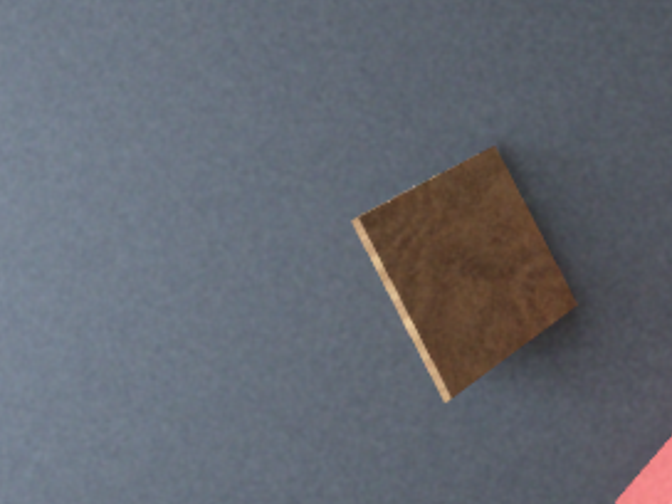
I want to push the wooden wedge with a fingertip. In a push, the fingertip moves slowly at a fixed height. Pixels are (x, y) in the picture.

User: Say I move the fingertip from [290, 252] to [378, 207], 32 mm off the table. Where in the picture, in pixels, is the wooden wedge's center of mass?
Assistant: [450, 273]

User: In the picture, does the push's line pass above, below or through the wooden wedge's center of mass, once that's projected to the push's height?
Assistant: Above it

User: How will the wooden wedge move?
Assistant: It slides, and turns clockwise by about 25° (seen from above).
